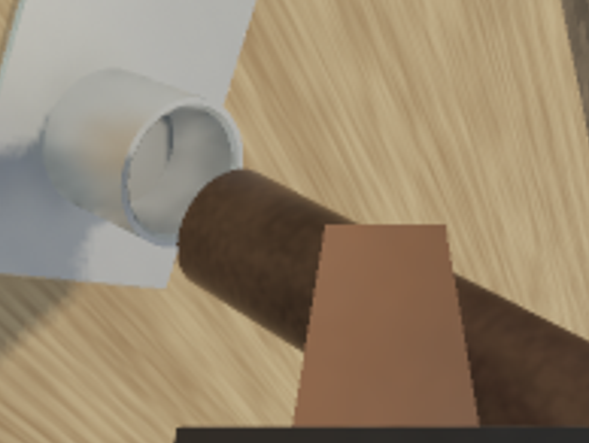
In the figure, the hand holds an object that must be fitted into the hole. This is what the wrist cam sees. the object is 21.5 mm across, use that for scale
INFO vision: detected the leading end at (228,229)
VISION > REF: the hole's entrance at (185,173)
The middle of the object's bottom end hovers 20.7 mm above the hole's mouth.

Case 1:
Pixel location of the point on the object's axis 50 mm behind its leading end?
(464,364)
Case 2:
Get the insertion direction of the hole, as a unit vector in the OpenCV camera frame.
[-0.76, -0.34, 0.55]
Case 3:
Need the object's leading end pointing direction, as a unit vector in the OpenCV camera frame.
[-0.74, -0.40, 0.53]
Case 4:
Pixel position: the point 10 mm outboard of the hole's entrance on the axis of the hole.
(222,189)
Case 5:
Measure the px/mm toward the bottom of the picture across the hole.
5.5
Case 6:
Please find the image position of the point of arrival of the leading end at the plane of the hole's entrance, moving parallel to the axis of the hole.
(150,193)
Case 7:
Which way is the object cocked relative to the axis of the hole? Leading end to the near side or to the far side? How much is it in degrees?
Near side, 1°
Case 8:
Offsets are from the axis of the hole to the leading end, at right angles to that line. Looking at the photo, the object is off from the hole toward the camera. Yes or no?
Yes
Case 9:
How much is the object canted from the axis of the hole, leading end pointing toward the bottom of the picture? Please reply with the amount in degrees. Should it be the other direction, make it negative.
-4
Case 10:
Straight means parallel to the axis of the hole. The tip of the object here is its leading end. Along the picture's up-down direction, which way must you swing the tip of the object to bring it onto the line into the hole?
Downward
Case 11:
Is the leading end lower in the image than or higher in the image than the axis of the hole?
Lower
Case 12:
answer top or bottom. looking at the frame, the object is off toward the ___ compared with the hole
bottom
